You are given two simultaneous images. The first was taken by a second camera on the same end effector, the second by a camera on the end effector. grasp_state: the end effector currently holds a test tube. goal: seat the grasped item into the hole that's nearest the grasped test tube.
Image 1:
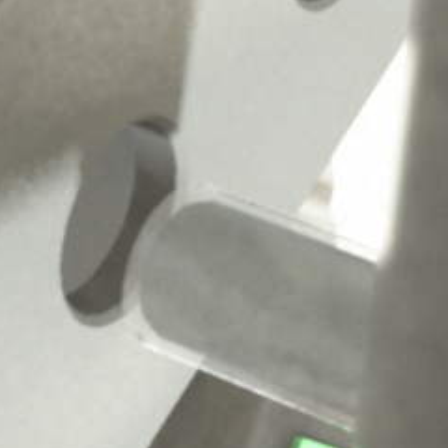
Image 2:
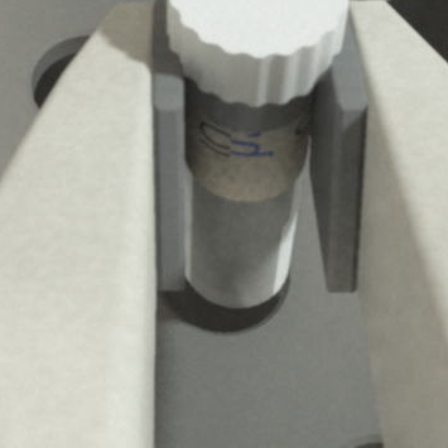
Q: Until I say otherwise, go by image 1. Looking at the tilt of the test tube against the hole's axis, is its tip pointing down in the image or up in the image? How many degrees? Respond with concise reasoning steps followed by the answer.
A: Tip at (167, 261)
10 mm back along its center line: (303, 314)
If it were straight, that would be at (303, 313)
The difference has a component of 1.7 px down in the image
At about 16.46 px/mm, that's 1.7 / 16.46 = 0.1 mm
Its rear end leans asin(0.1 / 10) = 1° that way, so its tip points up in the image
Answer: Up, 1 degree

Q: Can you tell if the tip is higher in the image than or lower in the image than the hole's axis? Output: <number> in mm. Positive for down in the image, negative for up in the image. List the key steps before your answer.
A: Tip at (167, 261), hole at (127, 221)
Gap along the axis ≈ 3.6 mm
Pushed straight in, it lands at (120, 243)
Its miss has a component of 22.5 px down in the image
Scale that way ≈ 15.78 px/mm
Offset = 22.5 / 15.78 = 1.4 mm
Answer: +1.4
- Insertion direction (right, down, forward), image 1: [-0.86, -0.32, 0.40]
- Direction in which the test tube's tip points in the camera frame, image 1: [-0.86, -0.33, 0.40]
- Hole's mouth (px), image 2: (221, 271)
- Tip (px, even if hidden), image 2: (234, 262)
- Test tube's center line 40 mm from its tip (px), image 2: (253, 39)
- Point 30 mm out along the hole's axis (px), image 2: (227, 121)
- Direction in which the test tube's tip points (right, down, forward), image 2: [0.07, 0.59, 0.80]
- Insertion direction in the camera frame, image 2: [0.08, 0.59, 0.80]
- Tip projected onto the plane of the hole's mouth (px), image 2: (234, 277)

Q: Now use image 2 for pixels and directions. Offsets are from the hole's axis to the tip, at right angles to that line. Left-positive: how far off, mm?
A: -1.3 mm

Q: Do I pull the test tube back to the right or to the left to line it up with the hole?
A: left
